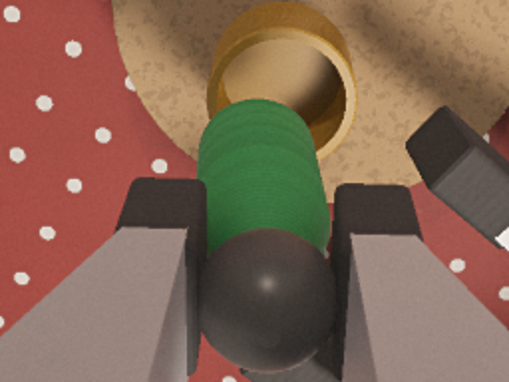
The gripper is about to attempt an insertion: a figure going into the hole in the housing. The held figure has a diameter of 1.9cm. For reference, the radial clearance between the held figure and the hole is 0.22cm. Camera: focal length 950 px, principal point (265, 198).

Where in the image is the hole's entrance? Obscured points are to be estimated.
(281, 102)

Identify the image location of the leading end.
(256, 153)

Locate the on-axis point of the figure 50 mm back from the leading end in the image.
(267, 311)

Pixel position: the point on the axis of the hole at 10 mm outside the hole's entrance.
(281, 122)

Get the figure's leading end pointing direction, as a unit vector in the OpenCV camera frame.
[-0.03, -0.41, 0.91]

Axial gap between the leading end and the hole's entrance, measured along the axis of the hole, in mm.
18.1 mm

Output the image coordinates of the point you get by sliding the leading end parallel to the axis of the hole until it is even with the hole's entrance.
(259, 114)

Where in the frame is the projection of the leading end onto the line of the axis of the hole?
(281, 140)

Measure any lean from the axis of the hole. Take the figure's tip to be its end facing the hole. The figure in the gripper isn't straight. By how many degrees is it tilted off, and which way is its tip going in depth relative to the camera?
2°, tip away from the camera

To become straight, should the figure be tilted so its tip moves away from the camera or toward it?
It should be tilted so its tip moves toward the camera.

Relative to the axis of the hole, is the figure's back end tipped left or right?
Right

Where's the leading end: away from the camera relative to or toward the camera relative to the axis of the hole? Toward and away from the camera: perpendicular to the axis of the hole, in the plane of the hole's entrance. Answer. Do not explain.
Away

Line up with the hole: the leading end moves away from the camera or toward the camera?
Toward
